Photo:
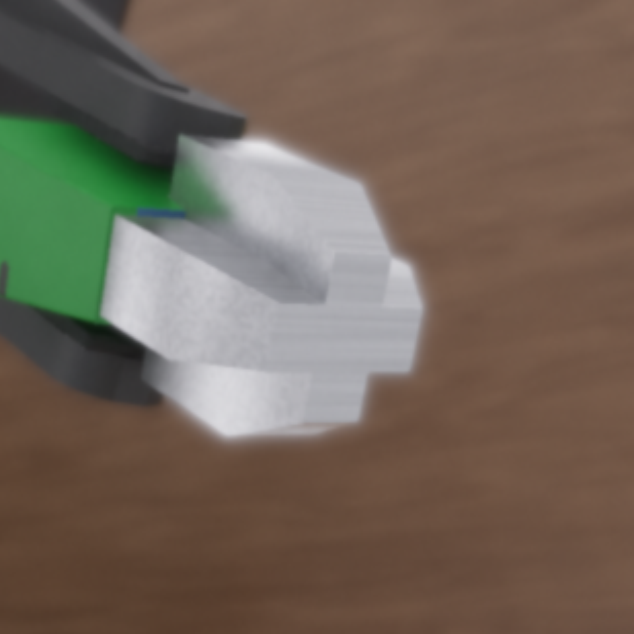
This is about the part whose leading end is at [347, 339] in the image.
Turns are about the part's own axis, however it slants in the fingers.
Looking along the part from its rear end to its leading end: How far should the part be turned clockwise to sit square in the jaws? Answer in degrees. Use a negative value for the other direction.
-7
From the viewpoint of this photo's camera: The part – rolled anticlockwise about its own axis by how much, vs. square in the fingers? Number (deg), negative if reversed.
7
